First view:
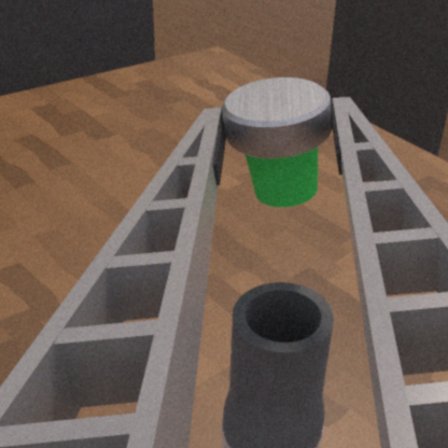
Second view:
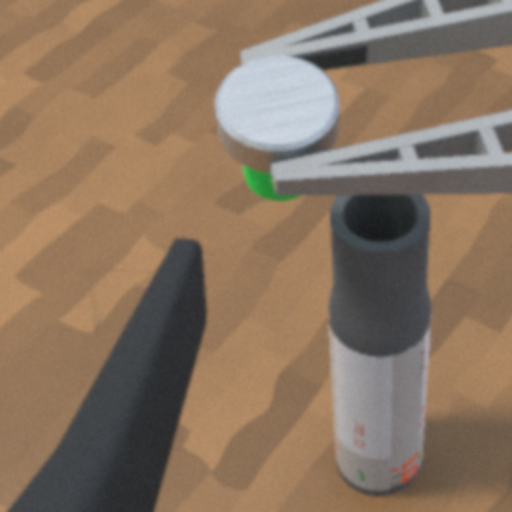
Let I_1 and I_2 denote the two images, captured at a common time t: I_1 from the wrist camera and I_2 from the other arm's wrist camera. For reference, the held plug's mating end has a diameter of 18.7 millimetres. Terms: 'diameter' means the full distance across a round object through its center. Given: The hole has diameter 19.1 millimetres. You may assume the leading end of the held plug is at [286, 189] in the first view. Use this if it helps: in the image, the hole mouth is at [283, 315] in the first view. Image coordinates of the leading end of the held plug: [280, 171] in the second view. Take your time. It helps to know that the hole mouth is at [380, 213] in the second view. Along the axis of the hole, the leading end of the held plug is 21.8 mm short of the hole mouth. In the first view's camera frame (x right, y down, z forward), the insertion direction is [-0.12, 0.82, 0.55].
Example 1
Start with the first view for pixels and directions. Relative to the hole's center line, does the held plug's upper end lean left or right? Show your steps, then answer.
Leading end at [286, 189]
20 mm back along its center line: [278, 121]
If it were straight, that would be at [292, 121]
The difference has a component of 14.1 px left
At about 4.09 px/mm, that's 14.1 / 4.09 = 3.4 mm
Its upper end leans asin(3.4 / 20) = 10° that way, so its leading end points right
Answer: left

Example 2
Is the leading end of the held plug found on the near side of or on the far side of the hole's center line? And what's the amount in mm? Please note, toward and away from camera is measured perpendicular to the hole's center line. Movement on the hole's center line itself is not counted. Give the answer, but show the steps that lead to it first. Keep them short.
The first view: leading end at [286, 189], hole at [283, 315]
The second view: leading end at [280, 171], hole at [380, 213]
Let g be the gap along the axis, d the offset away from the first view's camera, and s the offset to the right in the first view
s ≈ -2.1 mm
In the first view it looks 32.5 mm out along the axis: 0.73 g + 0.68 d + 0.01 s = 32.5
In the second view it looks -23.1 mm across the axis (right is positive): -0.98 d - 0.22 s = -23.1
Solving: g = 22.2 mm, d = 24.0 mm
Answer: far side, 24.0 mm

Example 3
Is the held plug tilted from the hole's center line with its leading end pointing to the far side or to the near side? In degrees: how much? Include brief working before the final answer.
If it were straight, the held plug would be seen about 58° from end-on
It's seen about 58° from end-on
Its upper end leans 58 - 58 = 0°
Answer: 0°
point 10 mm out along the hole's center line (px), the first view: [286, 284]
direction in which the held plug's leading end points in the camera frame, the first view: [0.05, 0.82, 0.57]
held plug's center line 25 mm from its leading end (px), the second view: [277, 102]
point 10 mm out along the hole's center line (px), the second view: [380, 185]
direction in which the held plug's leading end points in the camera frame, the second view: [-0.08, 0.59, 0.81]
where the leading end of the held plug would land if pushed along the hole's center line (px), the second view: [286, 235]
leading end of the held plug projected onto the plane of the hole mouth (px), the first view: [281, 255]
